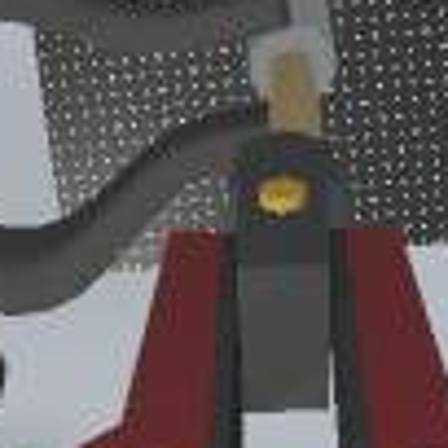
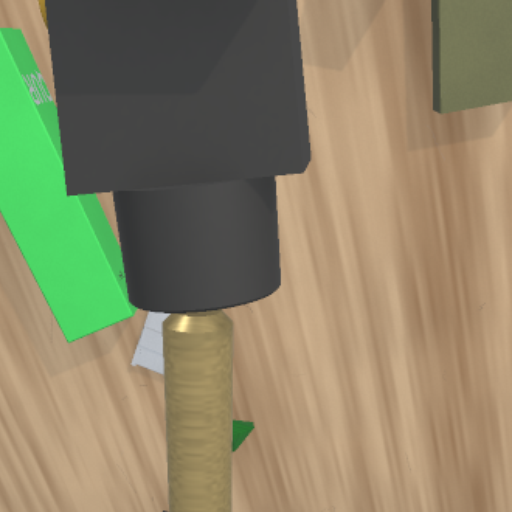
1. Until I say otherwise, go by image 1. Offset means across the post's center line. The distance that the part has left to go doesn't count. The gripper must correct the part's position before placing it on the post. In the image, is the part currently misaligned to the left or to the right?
To the left
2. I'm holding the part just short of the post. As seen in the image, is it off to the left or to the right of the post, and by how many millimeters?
To the left, 1.7 mm
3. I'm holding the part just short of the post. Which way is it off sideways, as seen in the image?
Left.
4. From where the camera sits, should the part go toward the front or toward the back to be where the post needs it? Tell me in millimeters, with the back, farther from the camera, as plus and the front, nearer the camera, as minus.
-1.0 mm
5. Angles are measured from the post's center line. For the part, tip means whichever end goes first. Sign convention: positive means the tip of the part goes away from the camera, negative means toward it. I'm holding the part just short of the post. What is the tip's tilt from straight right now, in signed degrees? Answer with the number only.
5
